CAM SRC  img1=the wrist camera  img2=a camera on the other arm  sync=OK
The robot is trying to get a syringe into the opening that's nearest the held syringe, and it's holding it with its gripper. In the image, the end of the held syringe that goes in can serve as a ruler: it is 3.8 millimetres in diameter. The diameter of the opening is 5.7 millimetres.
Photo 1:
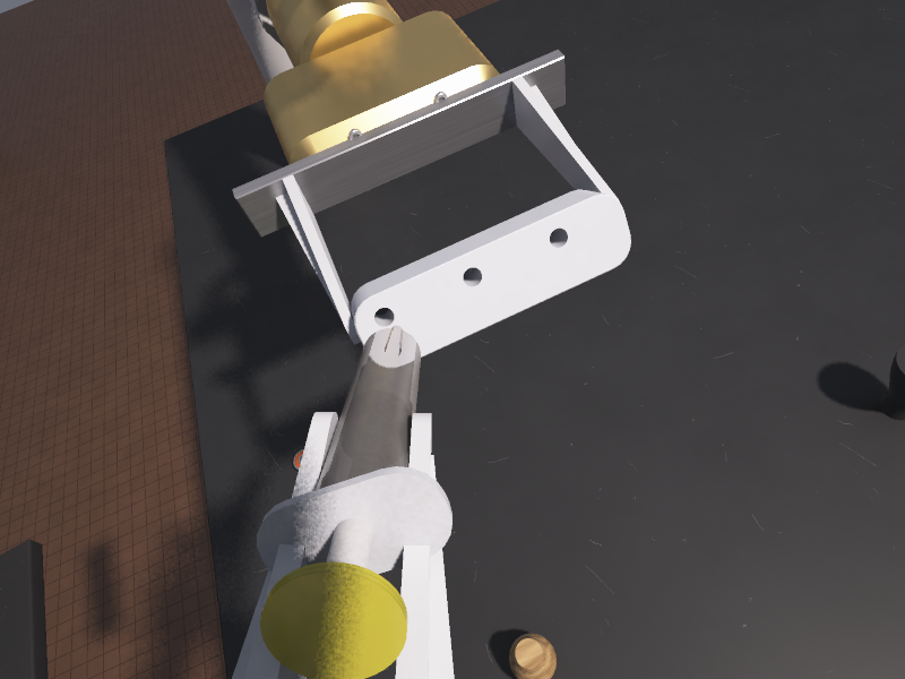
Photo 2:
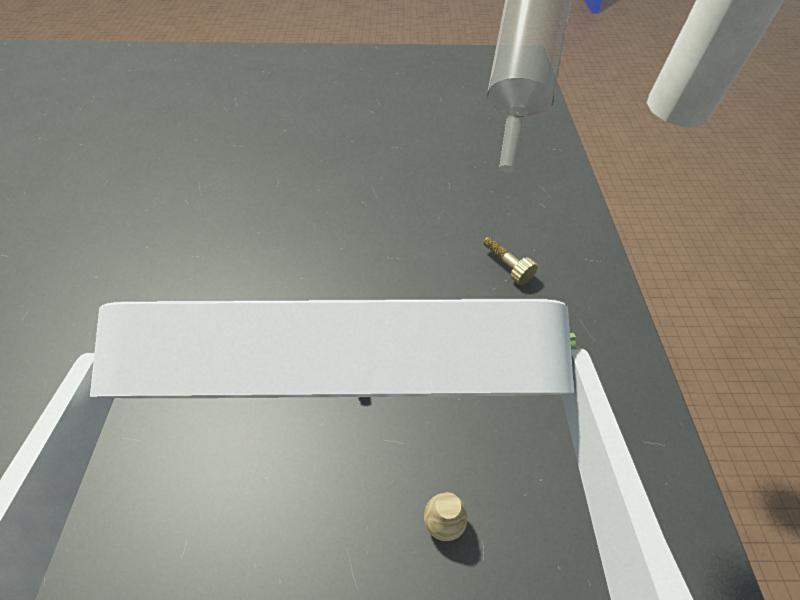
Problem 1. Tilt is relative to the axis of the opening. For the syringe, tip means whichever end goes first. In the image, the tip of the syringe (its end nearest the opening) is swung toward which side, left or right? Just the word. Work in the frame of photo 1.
right
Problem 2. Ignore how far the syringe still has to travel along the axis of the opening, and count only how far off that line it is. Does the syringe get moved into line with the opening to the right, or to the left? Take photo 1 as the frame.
left
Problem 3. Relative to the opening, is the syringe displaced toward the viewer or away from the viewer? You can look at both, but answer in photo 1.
Toward the viewer
